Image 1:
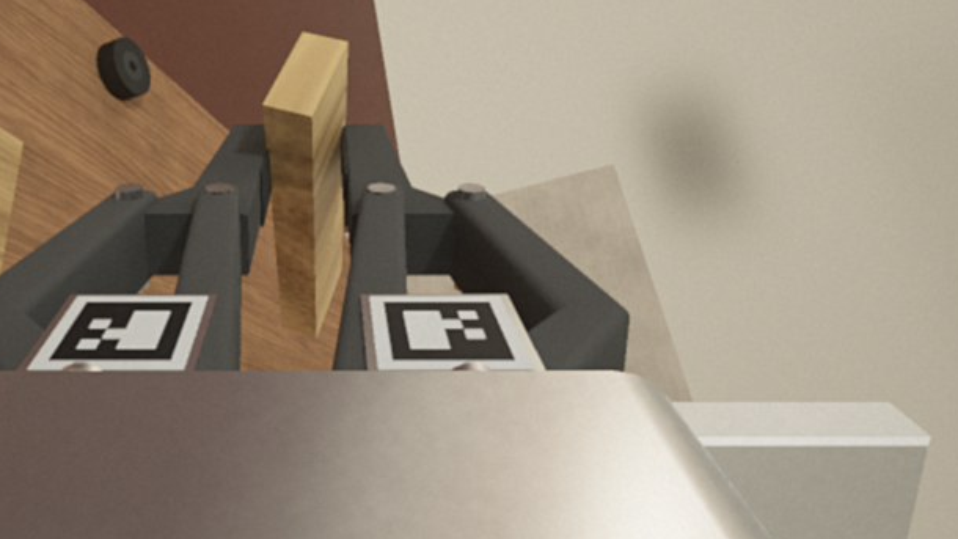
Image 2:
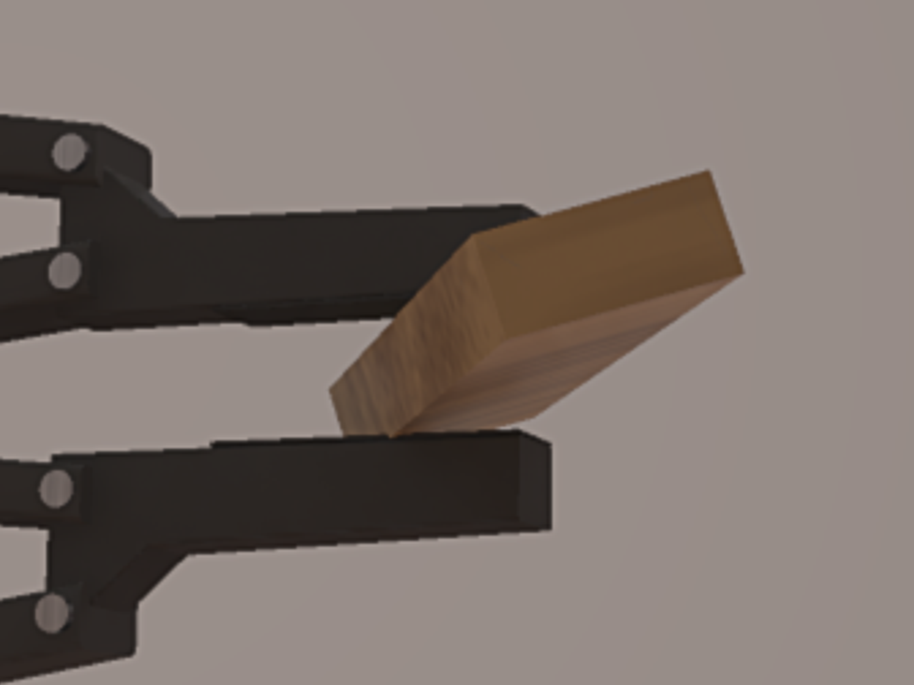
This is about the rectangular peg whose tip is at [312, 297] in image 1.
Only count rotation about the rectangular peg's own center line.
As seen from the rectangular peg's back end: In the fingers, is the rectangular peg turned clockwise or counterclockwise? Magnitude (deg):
18° clockwise
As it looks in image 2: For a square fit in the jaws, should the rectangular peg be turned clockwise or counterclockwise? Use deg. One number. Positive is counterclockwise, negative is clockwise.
-18
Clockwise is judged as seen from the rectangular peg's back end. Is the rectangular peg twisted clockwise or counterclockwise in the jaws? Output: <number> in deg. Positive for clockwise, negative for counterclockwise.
+18
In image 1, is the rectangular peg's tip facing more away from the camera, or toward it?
away
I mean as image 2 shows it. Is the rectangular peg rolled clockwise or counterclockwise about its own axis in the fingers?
counterclockwise
